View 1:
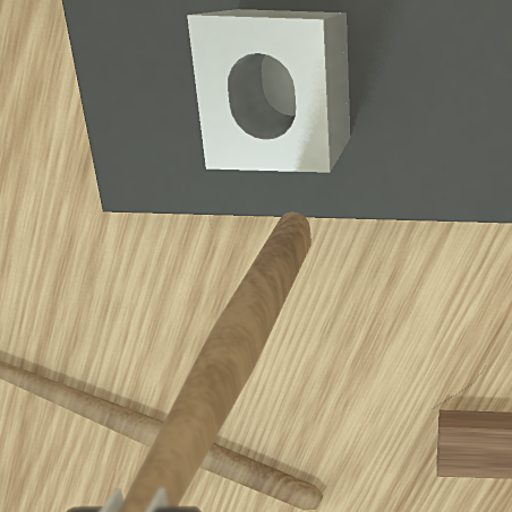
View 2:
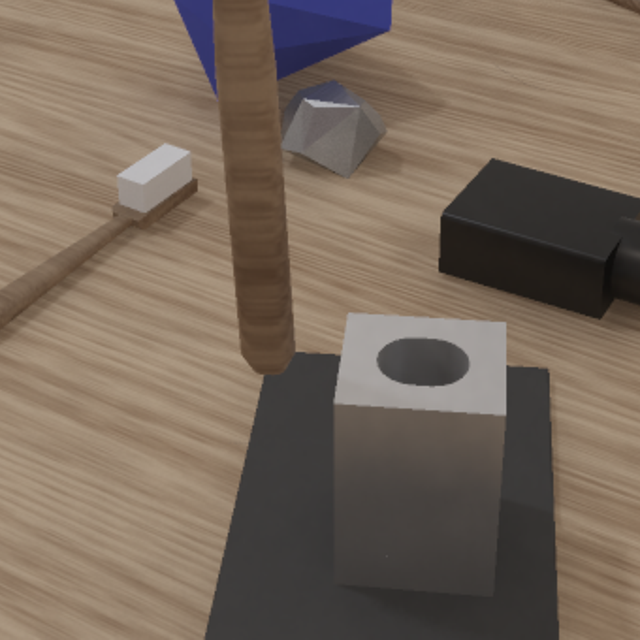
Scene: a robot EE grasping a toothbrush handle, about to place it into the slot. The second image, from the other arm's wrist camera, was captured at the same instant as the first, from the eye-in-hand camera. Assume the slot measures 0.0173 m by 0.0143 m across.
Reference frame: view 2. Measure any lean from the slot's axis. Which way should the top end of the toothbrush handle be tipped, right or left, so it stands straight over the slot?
It should be tipped right.
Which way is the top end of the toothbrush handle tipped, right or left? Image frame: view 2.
It's tipped left.
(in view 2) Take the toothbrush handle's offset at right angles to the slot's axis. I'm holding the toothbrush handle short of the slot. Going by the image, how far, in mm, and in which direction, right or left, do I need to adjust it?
28 mm, right
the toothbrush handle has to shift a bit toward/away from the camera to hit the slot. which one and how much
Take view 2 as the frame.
away, 3 mm
